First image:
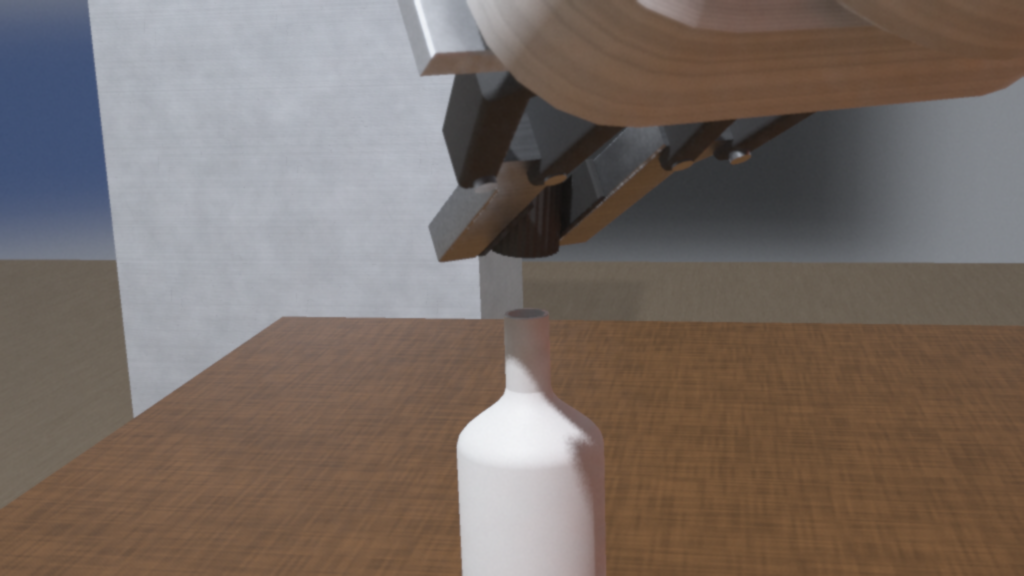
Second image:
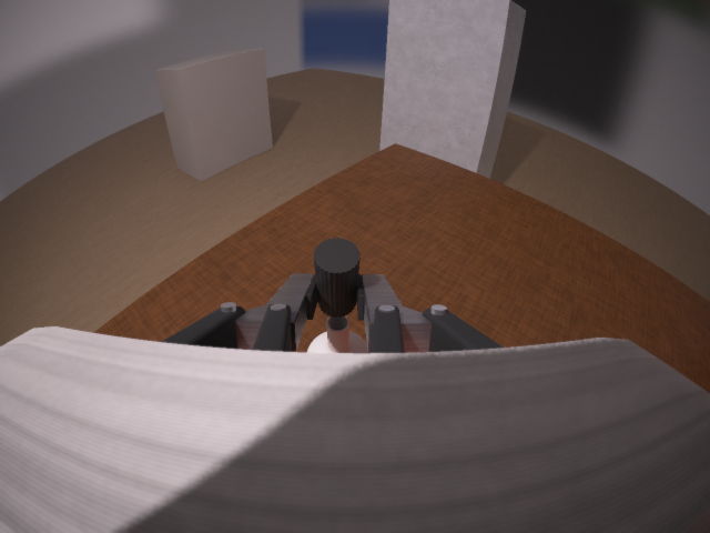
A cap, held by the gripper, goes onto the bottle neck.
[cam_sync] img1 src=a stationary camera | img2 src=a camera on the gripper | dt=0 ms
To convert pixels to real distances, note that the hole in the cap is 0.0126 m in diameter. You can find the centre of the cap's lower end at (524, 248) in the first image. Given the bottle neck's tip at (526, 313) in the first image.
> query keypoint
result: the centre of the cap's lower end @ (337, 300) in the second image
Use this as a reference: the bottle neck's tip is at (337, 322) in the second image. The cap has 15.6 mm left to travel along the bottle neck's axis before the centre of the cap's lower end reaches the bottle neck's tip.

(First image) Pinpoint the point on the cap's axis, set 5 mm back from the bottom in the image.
(524, 227)
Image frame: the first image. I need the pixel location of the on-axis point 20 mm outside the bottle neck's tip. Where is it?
(523, 229)
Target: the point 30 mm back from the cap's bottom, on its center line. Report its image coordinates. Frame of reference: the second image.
(336, 254)
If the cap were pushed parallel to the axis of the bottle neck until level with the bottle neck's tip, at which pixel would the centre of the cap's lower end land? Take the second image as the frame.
(337, 322)
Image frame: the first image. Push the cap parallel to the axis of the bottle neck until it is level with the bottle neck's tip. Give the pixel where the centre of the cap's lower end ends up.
(525, 313)
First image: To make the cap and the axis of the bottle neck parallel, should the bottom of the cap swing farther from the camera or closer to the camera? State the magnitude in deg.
Closer, 6°
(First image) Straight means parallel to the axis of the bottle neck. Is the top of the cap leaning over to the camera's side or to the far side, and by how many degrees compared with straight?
To the camera's side, 6 degrees.
